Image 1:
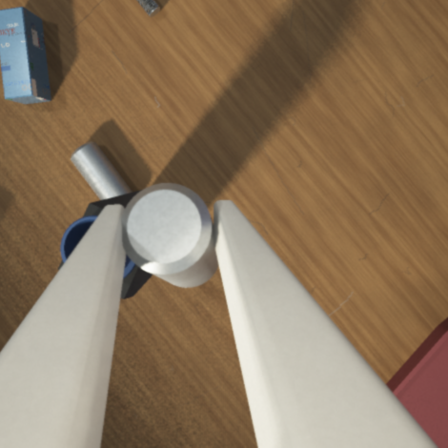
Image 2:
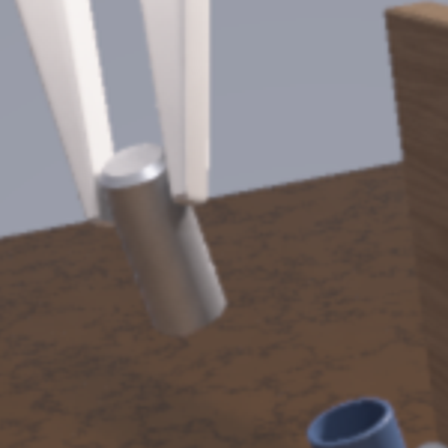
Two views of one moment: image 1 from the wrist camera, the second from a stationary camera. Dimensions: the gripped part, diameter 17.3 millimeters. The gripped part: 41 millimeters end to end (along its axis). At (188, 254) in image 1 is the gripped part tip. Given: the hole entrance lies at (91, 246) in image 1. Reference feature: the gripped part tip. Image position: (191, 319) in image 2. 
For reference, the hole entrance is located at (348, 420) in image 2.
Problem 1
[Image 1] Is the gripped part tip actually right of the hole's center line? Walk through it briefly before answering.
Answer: Leading end at (188, 254), hole at (91, 246)
Gap along the axis ≈ 28.6 mm
Pushed straight in, it lands at (191, 258)
Its miss has a component of 100.0 px right
Scale that way ≈ 3.13 px/mm
Offset = 100.0 / 3.13 = 31.9 mm
=> yes
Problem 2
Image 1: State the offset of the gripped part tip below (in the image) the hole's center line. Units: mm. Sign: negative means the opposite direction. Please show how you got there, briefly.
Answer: Leading end at (188, 254), hole at (91, 246)
Gap along the axis ≈ 28.6 mm
Pushed straight in, it lands at (191, 258)
Its miss has a component of 11.4 px down in the image
Scale that way ≈ 3.15 px/mm
Offset = 11.4 / 3.15 = 3.6 mm
=> 3.6
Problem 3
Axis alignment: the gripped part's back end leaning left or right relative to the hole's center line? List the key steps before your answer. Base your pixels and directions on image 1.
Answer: Leading end at (188, 254)
30 mm back along its center line: (172, 235)
If it were straight, that would be at (183, 248)
The difference has a component of 10.8 px left
At about 4.89 px/mm, that's 10.8 / 4.89 = 2.2 mm
Its back end leans asin(2.2 / 30) = 4° that way, so its leading end points right
=> left
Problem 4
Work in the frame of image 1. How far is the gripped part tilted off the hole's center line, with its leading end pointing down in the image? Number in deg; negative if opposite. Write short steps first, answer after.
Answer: Leading end at (188, 254)
30 mm back along its center line: (172, 235)
If it were straight, that would be at (183, 248)
The difference has a component of 12.7 px up in the image
At about 4.91 px/mm, that's 12.7 / 4.91 = 2.6 mm
Its back end leans asin(2.6 / 30) = 5° that way, so its leading end points down in the image
=> 5
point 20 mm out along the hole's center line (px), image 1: (75, 242)
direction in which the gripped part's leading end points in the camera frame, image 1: [0.09, 0.25, 0.96]
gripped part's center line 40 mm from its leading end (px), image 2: (134, 165)
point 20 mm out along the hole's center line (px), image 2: (321, 344)
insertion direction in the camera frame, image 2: [0.31, 0.81, 0.49]
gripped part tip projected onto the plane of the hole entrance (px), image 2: (233, 425)
